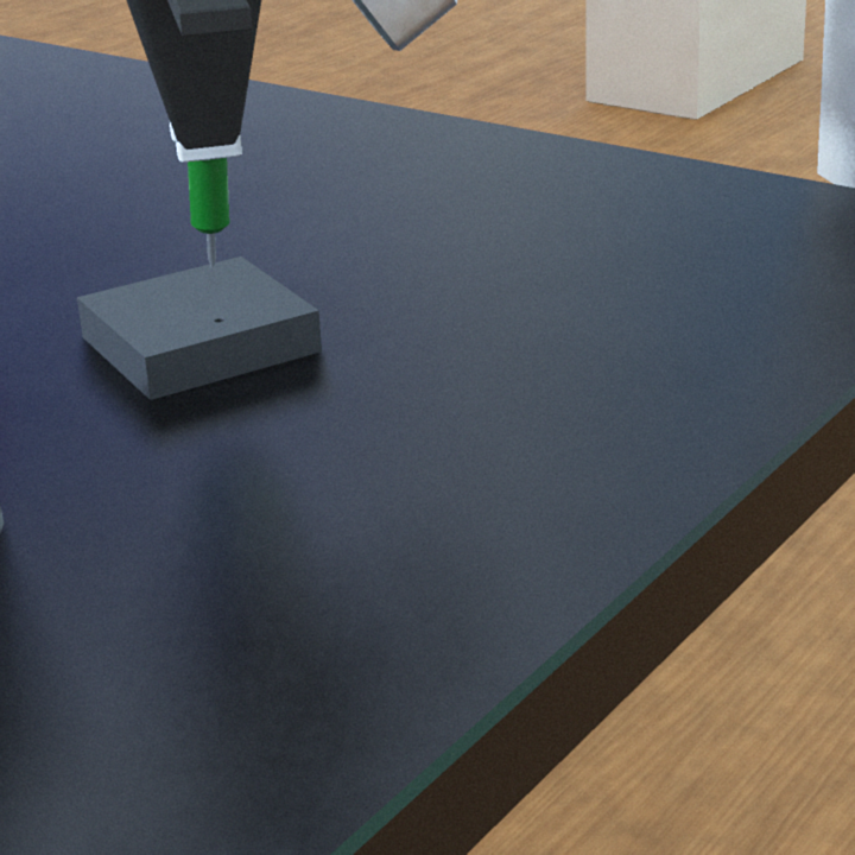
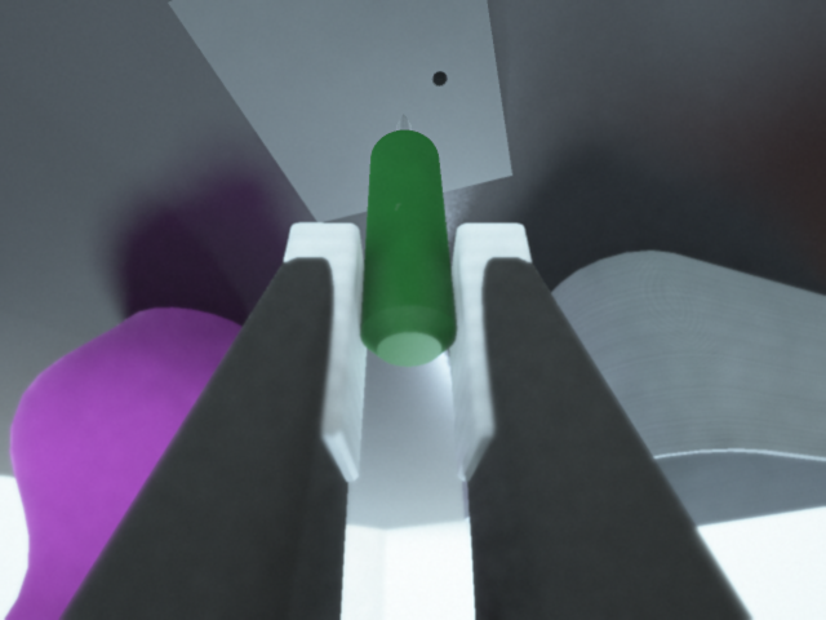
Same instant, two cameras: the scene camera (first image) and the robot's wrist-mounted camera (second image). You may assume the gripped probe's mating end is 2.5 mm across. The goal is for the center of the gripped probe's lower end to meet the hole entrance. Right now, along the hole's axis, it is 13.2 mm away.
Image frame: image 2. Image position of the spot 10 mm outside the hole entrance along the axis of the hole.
(442, 106)
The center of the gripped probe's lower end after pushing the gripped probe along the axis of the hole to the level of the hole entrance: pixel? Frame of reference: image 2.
(404, 77)
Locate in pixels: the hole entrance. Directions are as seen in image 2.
(439, 78)
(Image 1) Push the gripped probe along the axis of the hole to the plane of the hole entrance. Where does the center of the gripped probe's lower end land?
(216, 310)
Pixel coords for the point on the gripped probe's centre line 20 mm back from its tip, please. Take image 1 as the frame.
(209, 205)
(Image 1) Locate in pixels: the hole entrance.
(219, 320)
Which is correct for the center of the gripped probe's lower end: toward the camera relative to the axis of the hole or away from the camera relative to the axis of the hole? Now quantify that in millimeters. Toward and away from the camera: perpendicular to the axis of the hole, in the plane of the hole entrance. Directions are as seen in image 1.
7.2 mm away
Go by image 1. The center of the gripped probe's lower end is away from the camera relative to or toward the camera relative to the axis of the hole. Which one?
Away
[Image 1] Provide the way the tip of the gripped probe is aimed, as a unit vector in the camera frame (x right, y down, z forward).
[-0.01, 0.89, 0.46]
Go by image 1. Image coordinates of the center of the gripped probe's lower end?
(212, 269)
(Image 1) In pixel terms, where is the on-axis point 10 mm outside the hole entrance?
(215, 288)
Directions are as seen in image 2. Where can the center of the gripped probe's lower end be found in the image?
(403, 115)
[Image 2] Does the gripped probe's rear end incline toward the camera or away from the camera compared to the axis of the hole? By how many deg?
3 deg toward
